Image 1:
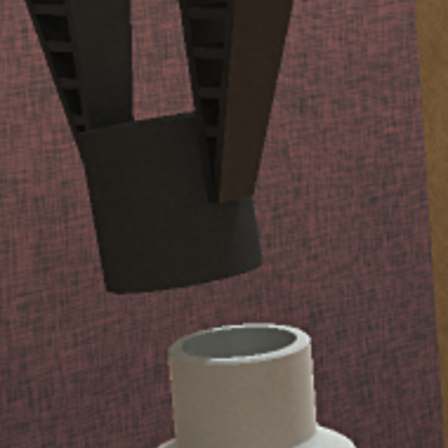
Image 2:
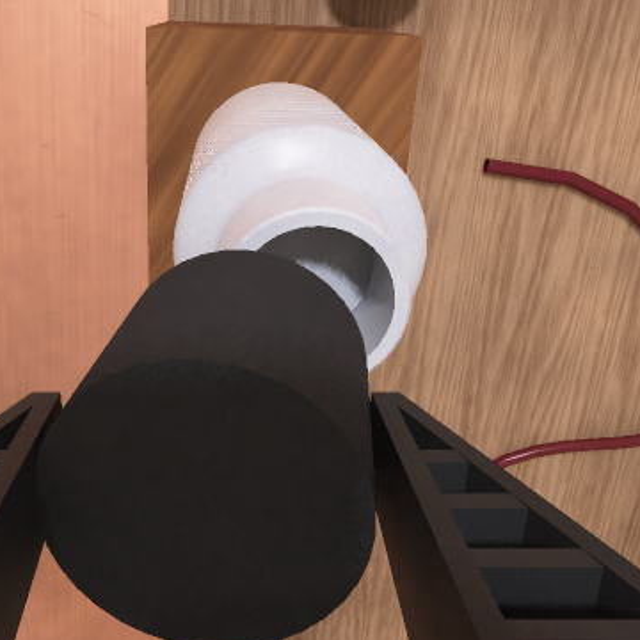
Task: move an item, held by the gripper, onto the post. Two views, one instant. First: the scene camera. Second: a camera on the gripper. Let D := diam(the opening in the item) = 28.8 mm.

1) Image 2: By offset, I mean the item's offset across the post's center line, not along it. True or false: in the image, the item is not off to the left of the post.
False

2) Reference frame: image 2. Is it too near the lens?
No

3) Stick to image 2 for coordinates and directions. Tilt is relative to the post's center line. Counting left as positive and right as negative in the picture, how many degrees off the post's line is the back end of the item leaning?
8°
